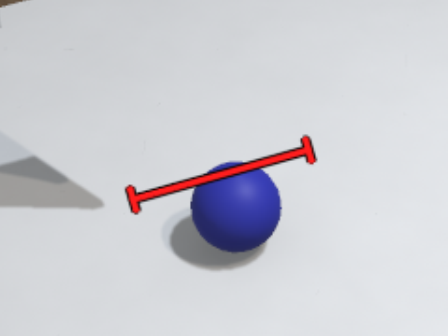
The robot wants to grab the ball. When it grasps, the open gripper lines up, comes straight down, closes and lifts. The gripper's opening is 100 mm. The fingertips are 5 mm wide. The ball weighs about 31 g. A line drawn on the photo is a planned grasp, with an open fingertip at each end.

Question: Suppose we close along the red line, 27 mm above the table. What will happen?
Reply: A finger catches its edge, and pushes it aside.
